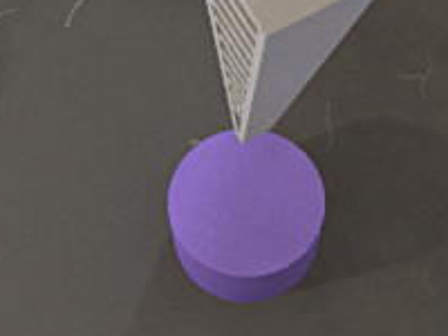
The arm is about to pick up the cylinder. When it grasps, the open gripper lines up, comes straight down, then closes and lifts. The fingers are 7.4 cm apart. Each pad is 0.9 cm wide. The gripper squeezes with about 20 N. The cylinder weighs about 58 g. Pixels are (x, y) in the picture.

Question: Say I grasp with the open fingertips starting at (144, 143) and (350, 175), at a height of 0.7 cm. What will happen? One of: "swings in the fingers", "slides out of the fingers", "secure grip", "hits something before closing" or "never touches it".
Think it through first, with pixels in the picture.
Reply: Way in: clear.
The fingers overlap it by 2.5 cm from their tips.
They meet a corner or a slope.
That's too steep for friction to hold.
Answer: slides out of the fingers
